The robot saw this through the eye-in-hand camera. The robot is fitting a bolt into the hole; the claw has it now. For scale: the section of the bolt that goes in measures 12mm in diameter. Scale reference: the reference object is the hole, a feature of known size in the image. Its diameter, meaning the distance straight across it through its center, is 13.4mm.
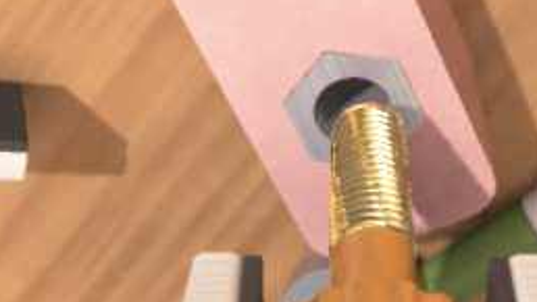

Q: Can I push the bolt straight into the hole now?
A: No. Shift the bolt 2 mm left and 3 mm farther from the camera. Then push it straight in.

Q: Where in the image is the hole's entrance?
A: (353, 112)

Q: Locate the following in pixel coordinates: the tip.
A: (368, 133)

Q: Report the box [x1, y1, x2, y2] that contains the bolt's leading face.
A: [331, 102, 404, 164]

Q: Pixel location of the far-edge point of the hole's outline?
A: (354, 145)

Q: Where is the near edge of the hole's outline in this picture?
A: (352, 77)

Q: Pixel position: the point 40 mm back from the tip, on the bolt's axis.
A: (373, 293)

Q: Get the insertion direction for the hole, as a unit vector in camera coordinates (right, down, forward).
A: [0.01, -0.51, 0.86]

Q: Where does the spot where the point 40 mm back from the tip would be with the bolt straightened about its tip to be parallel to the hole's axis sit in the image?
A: (375, 294)

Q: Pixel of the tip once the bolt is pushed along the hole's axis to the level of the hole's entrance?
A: (366, 94)

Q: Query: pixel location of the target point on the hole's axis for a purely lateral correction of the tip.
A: (354, 151)
